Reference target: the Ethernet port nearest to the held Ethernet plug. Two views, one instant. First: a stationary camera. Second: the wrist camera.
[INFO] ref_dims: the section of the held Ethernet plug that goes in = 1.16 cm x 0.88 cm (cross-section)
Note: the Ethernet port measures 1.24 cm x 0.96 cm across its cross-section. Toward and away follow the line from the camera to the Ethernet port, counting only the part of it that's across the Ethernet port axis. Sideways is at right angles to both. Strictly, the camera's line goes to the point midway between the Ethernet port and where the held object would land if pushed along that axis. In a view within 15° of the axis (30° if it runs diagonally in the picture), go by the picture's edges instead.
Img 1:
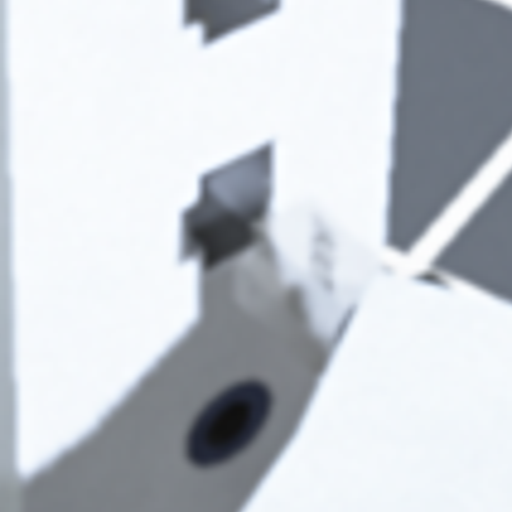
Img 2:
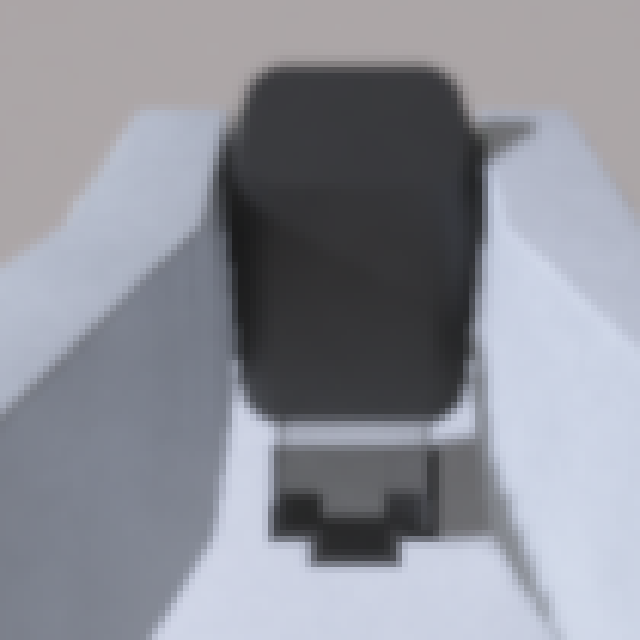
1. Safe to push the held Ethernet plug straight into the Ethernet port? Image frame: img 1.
Yes. It's lined up and straight, so guide it straight in.
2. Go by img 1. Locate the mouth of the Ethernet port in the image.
[235, 209]
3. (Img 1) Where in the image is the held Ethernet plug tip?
[279, 252]
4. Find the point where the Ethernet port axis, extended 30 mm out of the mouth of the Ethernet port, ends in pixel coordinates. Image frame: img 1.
[442, 403]
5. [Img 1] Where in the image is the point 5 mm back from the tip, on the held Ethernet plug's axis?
[313, 283]
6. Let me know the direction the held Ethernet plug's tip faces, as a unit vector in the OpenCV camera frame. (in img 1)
[-0.52, -0.50, 0.69]
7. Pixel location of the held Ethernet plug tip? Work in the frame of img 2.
[353, 455]
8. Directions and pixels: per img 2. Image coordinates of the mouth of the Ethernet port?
[354, 492]
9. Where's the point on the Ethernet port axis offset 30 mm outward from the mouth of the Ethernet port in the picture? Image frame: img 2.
[354, 296]
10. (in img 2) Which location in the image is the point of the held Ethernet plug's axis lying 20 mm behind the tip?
[353, 322]
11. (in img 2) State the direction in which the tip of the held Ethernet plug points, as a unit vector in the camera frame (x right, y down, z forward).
[0.00, 0.57, 0.82]
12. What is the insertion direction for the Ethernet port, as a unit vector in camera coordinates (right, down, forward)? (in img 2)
[0.00, 0.57, 0.82]
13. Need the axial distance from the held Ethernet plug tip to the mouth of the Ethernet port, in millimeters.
6.9
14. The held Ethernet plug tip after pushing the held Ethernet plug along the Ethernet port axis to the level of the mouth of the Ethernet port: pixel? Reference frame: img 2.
[353, 494]
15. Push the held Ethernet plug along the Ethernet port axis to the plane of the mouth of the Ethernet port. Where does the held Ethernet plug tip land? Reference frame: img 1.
[234, 209]
